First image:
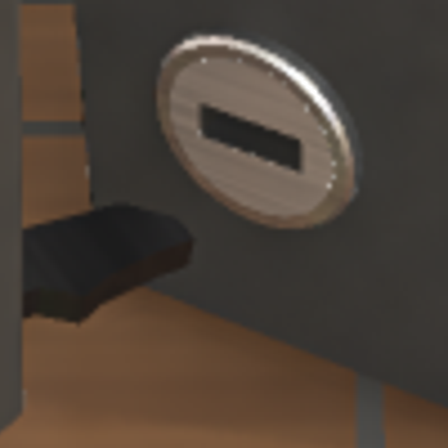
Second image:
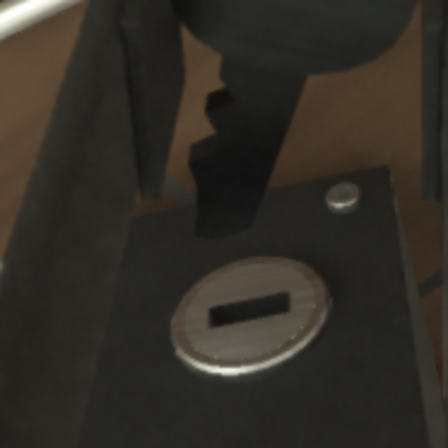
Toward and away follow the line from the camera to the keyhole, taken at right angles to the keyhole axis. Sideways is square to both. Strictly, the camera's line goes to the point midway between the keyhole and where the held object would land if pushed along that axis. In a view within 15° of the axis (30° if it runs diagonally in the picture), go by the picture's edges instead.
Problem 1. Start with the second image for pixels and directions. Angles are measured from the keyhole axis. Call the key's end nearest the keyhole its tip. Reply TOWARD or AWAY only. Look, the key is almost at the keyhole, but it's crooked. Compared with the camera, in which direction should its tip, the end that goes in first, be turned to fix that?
TOWARD
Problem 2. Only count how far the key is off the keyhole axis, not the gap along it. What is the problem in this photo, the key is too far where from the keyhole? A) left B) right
A
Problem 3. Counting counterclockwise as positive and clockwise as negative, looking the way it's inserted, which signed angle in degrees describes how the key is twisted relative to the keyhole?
-6.2°
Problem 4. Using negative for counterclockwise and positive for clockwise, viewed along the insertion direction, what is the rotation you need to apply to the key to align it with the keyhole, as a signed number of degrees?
-6.2°
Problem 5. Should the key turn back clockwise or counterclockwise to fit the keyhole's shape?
counterclockwise
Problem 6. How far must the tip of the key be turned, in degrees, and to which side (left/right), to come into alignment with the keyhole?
22.8 degrees, right
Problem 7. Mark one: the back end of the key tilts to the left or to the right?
right
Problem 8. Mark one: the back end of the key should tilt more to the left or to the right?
left
